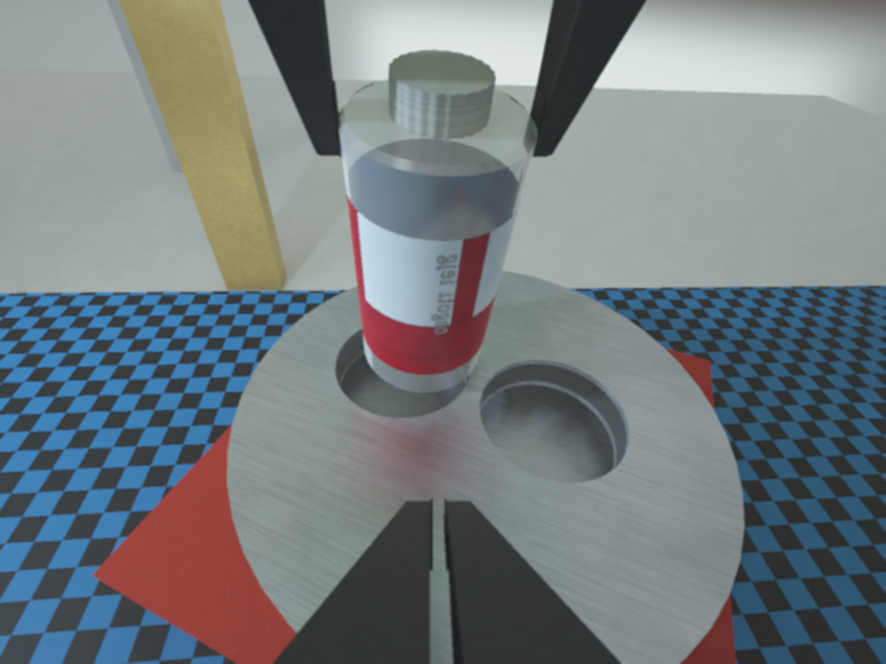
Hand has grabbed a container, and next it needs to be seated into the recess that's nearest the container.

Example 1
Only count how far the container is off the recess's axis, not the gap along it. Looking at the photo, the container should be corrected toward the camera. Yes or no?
Yes
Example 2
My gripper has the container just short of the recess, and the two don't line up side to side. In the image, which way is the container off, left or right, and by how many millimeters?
Right, 10.1 mm
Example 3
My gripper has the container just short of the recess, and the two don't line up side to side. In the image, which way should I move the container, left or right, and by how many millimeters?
Left, 10.1 mm
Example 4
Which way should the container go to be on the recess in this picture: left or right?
left
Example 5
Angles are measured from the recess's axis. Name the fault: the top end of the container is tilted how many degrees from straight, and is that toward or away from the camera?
9 degrees toward the camera
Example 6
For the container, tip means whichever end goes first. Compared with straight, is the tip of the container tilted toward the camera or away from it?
The tip is tilted 9° away from the camera.
